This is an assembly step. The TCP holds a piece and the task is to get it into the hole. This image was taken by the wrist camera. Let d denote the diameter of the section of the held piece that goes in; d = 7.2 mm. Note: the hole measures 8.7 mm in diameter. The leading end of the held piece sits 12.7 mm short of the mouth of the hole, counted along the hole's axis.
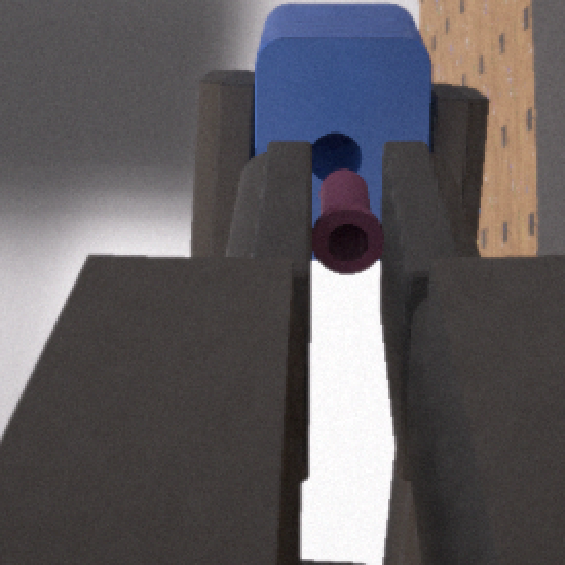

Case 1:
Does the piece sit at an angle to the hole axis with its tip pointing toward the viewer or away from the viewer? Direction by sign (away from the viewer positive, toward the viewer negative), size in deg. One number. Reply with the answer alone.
0
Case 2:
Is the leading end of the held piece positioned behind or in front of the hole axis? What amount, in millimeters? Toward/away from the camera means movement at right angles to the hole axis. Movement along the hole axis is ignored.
behind, 1.1 mm
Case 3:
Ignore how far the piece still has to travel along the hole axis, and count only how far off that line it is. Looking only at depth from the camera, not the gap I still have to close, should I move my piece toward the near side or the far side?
Toward the near side.
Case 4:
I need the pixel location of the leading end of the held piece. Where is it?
[344, 192]
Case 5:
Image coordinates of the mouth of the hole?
[335, 158]
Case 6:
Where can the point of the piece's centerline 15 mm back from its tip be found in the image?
[347, 230]
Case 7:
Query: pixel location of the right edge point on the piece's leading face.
[368, 190]
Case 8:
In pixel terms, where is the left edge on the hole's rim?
[308, 159]
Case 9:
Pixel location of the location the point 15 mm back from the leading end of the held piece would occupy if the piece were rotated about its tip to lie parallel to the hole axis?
[346, 230]
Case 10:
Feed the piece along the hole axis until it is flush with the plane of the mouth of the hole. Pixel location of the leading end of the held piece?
[342, 164]
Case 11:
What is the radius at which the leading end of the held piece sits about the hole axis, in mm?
1.5 mm
